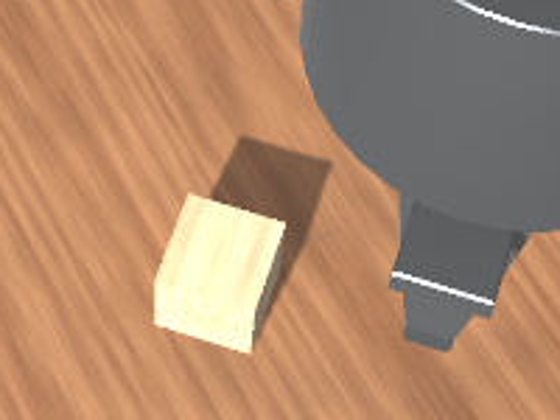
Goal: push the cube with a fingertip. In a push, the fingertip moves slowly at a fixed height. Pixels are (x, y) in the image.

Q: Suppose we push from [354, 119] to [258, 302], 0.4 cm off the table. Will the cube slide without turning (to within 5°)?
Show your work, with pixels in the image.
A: In the image, it goes mostly down.
The center of mass is at [219, 274]. Projected to the push's height, it's at [218, 288].
The push's line passes right of the center of mass.
Pushing down, right of the center of mass, turns it clockwise.
Answer: No
